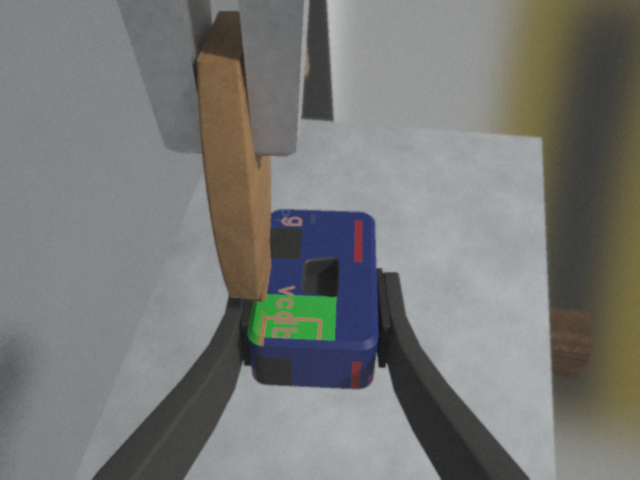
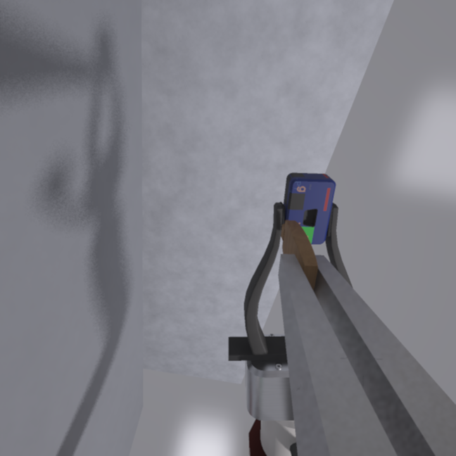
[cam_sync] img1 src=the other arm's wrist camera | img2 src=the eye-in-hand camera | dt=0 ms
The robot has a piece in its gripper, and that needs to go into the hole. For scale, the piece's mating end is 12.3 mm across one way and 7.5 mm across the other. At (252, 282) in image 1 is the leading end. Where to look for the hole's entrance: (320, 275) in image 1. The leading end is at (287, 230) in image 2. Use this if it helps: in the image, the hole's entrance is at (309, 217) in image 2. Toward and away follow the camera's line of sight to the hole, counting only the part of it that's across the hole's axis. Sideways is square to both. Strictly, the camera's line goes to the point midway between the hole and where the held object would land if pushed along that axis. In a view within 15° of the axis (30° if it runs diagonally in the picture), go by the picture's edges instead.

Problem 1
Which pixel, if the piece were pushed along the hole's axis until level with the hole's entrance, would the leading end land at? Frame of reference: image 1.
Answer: (253, 296)
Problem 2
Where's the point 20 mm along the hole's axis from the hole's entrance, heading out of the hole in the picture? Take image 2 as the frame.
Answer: (318, 231)
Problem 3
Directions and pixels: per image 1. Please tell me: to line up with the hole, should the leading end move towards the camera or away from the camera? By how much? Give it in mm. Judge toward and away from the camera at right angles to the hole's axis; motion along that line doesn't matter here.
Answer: away, 5.7 mm
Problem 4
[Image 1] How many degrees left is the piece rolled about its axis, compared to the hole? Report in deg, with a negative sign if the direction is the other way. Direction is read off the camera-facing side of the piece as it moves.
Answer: 0
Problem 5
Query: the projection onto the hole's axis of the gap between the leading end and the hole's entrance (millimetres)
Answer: 4.7 mm
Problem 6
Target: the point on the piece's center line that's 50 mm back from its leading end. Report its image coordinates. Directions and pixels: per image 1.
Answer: (232, 79)
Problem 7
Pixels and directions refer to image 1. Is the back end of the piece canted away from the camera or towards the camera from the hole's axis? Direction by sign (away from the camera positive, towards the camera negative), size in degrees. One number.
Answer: 0
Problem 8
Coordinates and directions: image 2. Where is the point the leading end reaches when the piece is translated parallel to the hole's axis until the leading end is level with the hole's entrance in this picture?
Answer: (285, 227)
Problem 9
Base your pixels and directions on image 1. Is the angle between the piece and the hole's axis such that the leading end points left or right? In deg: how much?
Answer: 0 degrees
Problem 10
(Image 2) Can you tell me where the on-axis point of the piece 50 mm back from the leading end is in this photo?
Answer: (304, 273)
